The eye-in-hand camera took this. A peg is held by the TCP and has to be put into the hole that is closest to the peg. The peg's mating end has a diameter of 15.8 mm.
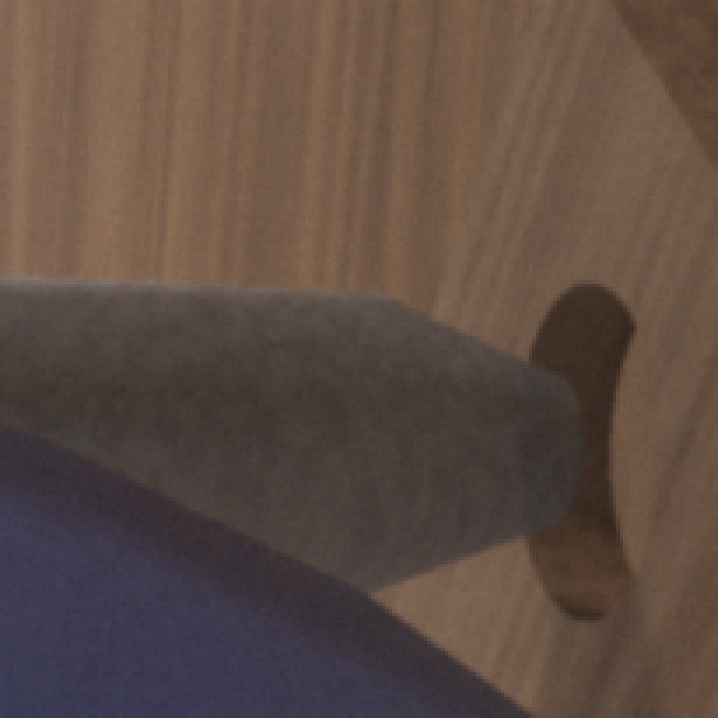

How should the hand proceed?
It's lined up and straight, so slide it straight in.
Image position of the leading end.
[549, 451]
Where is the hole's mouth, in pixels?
[583, 452]
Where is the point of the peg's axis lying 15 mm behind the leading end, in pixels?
[260, 438]
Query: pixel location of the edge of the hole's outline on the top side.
[585, 282]
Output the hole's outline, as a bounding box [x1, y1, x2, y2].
[515, 282, 660, 621]
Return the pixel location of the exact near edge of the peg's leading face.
[584, 452]
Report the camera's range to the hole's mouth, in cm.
17.0 cm
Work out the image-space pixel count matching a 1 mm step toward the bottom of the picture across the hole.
19.2
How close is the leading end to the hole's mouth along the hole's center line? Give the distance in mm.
1.7 mm
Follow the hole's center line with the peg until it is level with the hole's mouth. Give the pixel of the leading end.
[583, 451]
